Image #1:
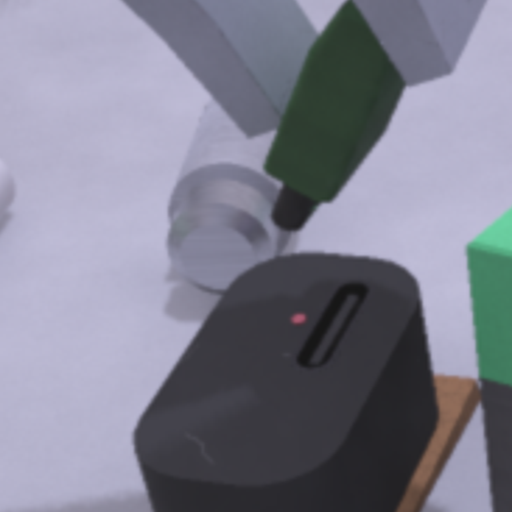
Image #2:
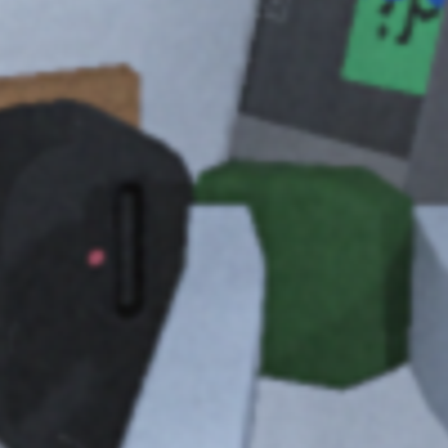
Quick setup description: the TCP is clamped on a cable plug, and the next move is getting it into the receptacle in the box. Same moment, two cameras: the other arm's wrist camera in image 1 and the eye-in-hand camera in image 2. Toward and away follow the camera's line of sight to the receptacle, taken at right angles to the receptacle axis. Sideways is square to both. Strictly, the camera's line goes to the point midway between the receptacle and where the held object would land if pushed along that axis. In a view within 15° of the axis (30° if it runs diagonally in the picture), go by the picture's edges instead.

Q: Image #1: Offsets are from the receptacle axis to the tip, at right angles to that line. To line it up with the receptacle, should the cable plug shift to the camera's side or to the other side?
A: the camera's side
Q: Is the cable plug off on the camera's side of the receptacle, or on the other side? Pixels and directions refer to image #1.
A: the other side
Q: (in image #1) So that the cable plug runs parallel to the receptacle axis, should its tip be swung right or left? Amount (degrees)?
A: right, 27°
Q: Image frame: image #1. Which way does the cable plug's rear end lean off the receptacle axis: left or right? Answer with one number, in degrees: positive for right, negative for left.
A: 27
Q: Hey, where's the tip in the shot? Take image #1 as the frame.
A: (306, 196)
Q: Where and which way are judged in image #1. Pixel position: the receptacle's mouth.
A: (333, 324)
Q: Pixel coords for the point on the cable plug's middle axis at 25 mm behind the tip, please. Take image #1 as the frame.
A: (367, 51)
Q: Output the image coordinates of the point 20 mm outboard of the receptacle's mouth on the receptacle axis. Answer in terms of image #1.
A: (310, 208)
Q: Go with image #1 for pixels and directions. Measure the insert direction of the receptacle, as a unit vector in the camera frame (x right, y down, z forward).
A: [0.06, 0.75, 0.65]
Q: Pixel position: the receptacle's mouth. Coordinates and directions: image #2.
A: (129, 251)
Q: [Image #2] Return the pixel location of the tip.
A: (168, 258)
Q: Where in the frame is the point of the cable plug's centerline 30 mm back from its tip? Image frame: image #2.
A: (371, 281)
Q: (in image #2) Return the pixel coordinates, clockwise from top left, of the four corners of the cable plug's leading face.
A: (152, 186), (174, 178), (184, 327), (163, 337)
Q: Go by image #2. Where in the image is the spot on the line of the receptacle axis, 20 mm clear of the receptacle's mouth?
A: (193, 295)
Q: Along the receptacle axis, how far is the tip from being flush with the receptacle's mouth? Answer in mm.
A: 18.4 mm
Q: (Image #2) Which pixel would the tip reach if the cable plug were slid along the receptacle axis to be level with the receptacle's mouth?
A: (110, 219)
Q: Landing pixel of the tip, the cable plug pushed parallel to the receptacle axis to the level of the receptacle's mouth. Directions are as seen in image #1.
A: (327, 301)
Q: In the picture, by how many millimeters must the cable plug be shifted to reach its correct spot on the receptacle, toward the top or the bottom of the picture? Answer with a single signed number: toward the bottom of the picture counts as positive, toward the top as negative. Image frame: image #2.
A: +2.3 mm
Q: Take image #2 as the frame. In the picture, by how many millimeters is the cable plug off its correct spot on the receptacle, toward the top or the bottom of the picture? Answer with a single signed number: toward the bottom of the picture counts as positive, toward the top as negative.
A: -2.3 mm
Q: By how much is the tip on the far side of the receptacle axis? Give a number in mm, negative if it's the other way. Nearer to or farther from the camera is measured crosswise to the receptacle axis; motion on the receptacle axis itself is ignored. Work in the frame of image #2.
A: -5.5
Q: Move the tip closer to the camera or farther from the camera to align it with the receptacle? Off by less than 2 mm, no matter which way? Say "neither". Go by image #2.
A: farther
